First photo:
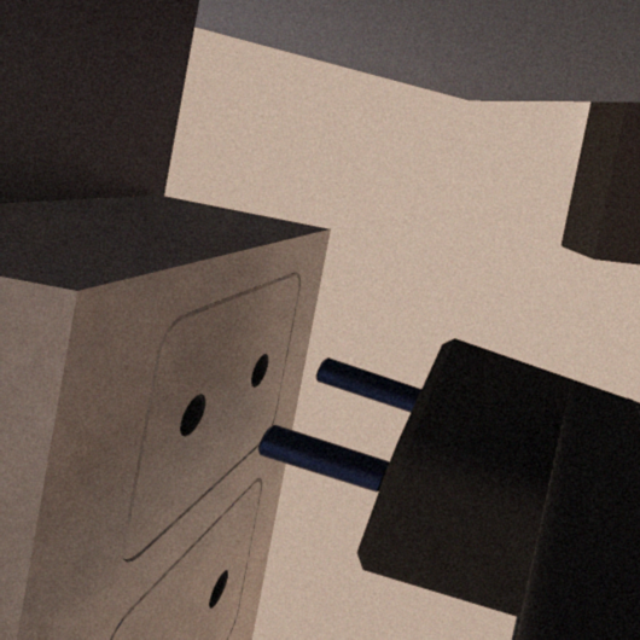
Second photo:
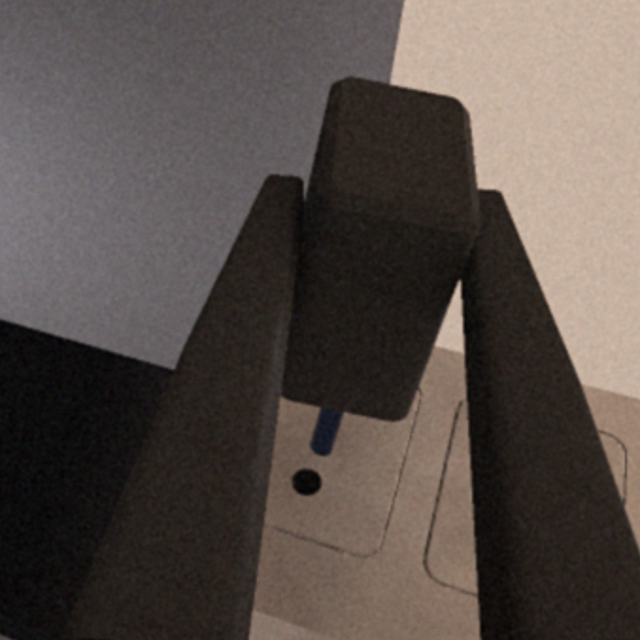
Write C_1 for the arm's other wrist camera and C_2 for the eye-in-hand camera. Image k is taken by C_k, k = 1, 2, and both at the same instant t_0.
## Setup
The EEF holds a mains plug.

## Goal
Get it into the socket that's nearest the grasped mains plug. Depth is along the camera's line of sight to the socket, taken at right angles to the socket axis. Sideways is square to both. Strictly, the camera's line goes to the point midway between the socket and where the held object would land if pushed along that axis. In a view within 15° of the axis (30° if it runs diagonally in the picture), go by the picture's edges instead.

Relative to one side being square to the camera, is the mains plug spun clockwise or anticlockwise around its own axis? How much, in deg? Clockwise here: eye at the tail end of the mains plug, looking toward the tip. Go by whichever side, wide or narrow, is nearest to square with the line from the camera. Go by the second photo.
Anticlockwise, 9 degrees
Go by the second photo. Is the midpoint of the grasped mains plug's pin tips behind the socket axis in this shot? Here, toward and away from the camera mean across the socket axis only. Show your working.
The second photo: tip at [324, 403], socket at [321, 440]
The first photo: tip at [295, 400], socket at [230, 390]
Let g be the gap along the axis, d the offset away from the second photo's camera, and s the offset to the right in the second photo
s ≈ 0.4 mm
In the second photo it looks 6.5 mm out along the axis: 0.59 g + 0.81 d = 6.5
In the first photo it looks 9.4 mm out along the axis: 0.92 g + 0.29 d + 0.25 s = 9.4
Solving: g = 9.8 mm, d = 0.9 mm
Answer: Yes
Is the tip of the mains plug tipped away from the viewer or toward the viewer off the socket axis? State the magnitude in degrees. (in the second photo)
0 degrees
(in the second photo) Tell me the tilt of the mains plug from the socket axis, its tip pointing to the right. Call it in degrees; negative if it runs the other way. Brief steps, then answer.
Tip at [324, 403]
50 mm back along its center line: [382, 207]
If it were straight, that would be at [331, 200]
The difference has a component of 51.0 px to the right
At about 6.24 px/mm, that's 51.0 / 6.24 = 8.2 mm
Its tail end leans asin(8.2 / 50) = 9° that way, so its tip points to the left
Answer: -9
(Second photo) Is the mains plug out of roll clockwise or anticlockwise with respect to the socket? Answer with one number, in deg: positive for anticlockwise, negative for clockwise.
13
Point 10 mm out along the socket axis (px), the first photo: [294, 402]
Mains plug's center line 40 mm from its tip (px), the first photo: [530, 477]
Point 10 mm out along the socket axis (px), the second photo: [322, 406]
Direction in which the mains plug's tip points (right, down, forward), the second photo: [-0.15, 0.82, 0.55]
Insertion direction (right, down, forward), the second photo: [0.01, 0.84, 0.54]
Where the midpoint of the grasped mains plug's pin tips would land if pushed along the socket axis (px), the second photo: [323, 436]
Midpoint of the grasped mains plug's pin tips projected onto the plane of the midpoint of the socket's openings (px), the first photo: [233, 388]
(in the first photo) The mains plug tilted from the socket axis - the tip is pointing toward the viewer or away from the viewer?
Toward
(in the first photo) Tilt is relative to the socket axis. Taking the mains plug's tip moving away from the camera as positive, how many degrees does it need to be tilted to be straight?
6°
